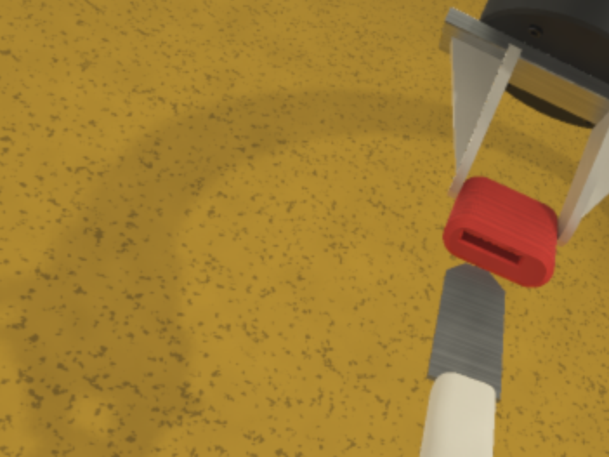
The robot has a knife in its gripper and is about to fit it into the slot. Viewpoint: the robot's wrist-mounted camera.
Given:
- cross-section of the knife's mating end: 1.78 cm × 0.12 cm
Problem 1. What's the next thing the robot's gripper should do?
Swing the knife's back end 4° left, pivoting on its tip. Move the knife 2.6 mm right. Then guide it straight in.
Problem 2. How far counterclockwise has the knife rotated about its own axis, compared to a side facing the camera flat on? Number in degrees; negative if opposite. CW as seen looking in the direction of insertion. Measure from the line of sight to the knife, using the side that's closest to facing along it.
-17
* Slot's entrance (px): (490, 249)
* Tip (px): (477, 267)
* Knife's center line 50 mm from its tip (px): (464, 377)
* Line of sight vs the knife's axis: 31°
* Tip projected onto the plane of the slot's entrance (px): (483, 245)
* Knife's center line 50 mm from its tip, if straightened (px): (449, 370)
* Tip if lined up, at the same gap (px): (485, 271)
